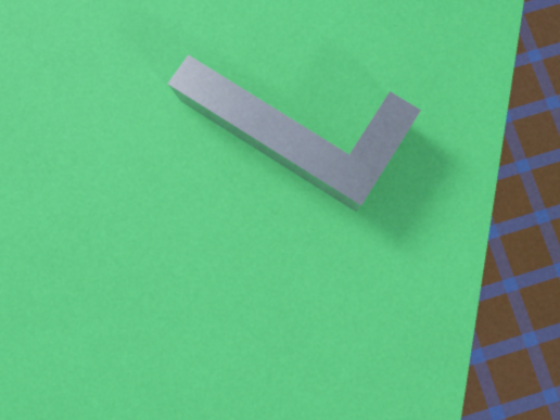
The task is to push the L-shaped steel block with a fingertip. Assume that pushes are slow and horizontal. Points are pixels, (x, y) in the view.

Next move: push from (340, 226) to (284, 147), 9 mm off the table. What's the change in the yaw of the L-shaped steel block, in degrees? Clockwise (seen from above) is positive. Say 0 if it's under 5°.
0
